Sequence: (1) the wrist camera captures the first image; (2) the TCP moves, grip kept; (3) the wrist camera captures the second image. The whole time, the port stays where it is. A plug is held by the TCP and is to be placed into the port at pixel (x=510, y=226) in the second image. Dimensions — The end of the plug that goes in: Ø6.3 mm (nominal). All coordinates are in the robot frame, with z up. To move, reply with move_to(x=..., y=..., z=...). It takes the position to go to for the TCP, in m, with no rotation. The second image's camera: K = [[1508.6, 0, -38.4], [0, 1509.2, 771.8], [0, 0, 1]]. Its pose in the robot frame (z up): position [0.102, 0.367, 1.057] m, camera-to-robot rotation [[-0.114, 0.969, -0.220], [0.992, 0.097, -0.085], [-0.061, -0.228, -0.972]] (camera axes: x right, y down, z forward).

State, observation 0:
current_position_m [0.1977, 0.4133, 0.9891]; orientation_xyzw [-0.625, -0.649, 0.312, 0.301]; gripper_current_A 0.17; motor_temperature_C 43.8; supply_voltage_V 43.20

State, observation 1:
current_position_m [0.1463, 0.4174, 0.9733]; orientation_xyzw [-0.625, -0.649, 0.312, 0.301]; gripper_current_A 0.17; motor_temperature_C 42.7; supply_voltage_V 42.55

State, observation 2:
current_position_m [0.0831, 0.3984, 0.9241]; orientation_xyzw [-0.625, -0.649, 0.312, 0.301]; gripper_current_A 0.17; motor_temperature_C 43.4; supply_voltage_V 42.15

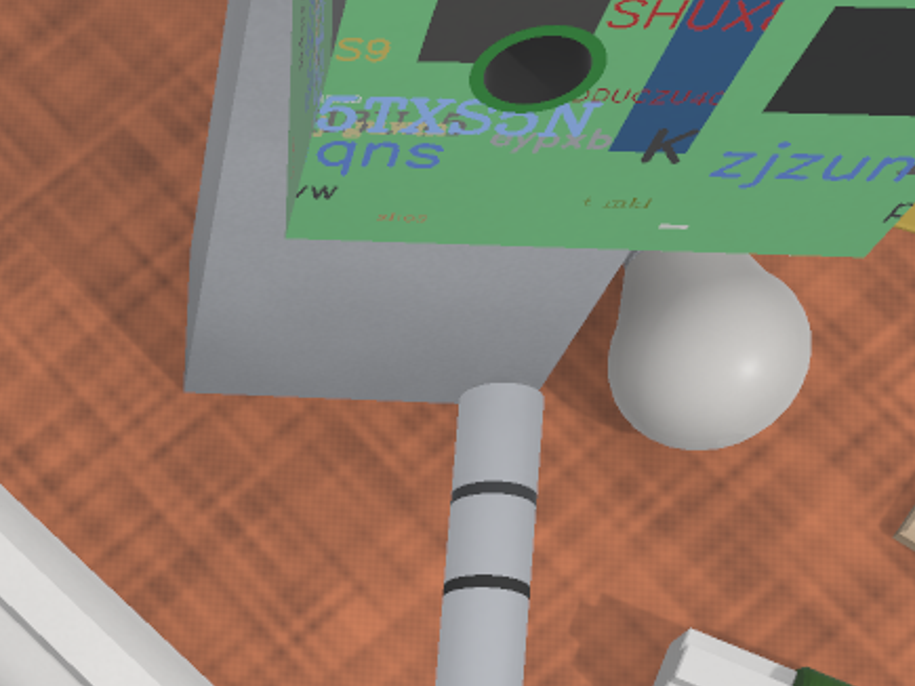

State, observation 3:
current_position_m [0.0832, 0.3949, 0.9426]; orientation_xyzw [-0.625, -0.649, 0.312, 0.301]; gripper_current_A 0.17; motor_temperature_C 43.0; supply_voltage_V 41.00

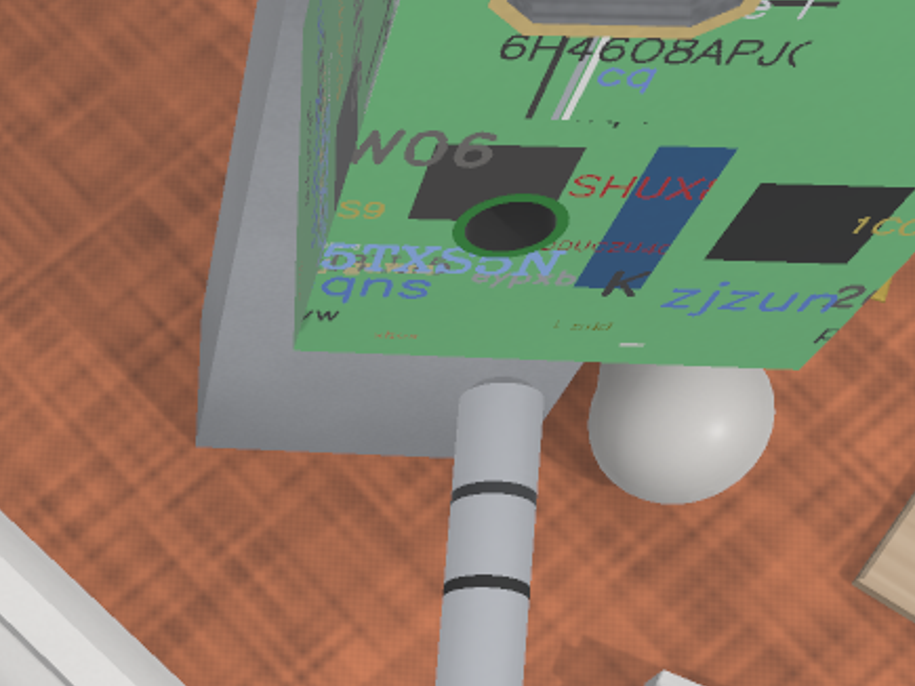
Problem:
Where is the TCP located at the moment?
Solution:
[0.0832, 0.3949, 0.9426]
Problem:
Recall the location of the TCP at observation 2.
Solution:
[0.0831, 0.3984, 0.9241]
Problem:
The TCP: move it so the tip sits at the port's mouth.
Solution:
move_to(x=0.0694, y=0.3948, z=0.9436)
